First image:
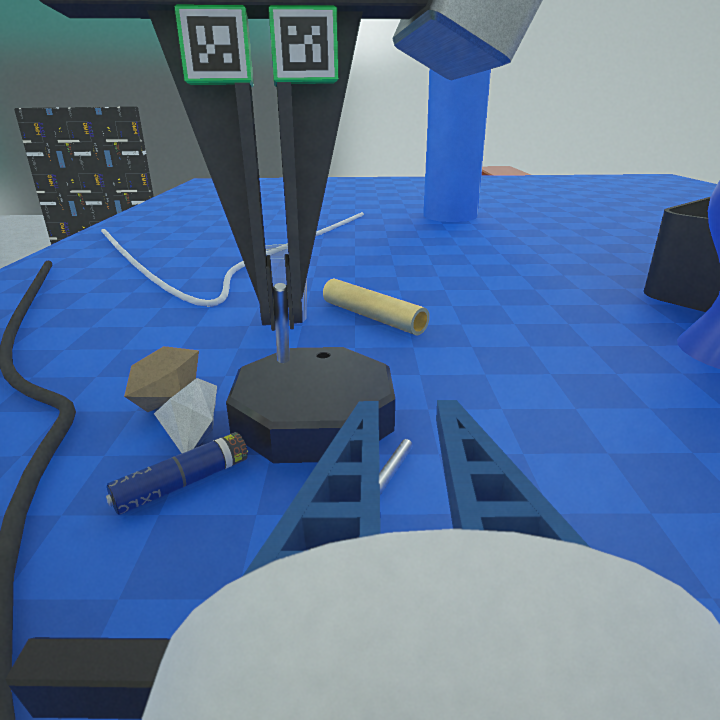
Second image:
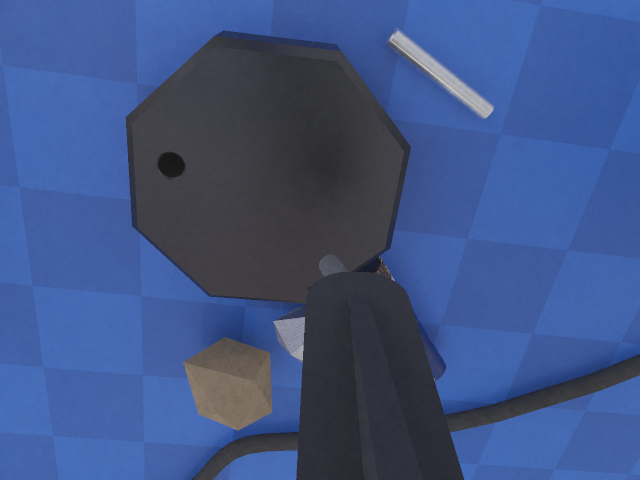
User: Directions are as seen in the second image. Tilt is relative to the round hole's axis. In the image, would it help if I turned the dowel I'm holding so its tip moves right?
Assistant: Yes
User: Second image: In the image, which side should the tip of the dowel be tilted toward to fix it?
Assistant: Right
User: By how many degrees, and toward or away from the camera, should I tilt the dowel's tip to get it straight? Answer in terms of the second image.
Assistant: 5.8 degrees, toward the camera.
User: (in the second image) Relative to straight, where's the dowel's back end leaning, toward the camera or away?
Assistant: It's leaning toward the camera.
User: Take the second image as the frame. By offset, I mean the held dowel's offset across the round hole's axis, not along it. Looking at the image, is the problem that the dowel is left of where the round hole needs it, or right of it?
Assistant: It's right of it.
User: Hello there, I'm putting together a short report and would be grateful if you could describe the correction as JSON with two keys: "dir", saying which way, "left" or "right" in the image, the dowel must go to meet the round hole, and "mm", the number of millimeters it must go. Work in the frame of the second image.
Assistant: {"dir": "left", "mm": 38}
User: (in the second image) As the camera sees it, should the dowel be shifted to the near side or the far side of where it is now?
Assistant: the near side
